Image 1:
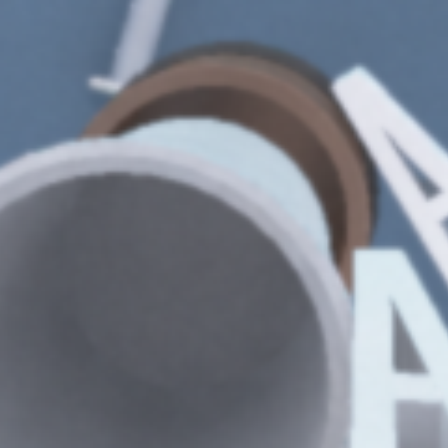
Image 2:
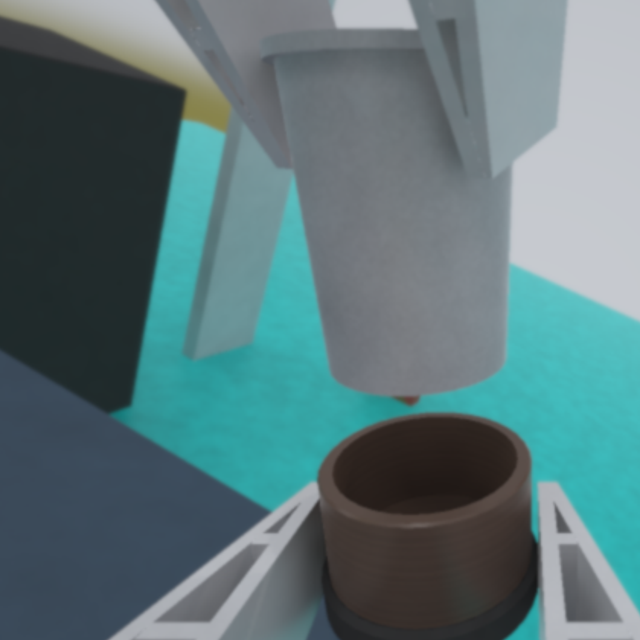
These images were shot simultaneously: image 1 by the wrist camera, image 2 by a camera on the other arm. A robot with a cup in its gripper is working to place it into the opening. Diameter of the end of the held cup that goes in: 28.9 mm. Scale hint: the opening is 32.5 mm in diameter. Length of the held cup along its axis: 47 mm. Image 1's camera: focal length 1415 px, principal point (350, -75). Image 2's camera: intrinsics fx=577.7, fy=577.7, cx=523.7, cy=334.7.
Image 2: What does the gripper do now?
It's lined up and straight, so push it straight in.
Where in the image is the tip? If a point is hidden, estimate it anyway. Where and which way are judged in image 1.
(191, 257)
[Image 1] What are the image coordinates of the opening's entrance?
(211, 222)
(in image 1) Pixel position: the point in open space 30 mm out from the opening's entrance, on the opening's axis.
(178, 277)
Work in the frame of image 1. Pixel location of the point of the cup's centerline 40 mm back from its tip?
(128, 366)
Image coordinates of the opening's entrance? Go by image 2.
(427, 458)
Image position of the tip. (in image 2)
(419, 358)
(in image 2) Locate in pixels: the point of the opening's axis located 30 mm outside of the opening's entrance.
(416, 296)
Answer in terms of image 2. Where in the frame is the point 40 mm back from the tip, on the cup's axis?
(402, 101)
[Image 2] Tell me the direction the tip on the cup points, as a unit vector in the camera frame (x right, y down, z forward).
[0.00, 0.94, 0.34]
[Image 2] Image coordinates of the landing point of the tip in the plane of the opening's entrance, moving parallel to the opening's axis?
(426, 459)
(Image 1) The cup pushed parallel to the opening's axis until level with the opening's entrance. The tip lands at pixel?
(211, 224)
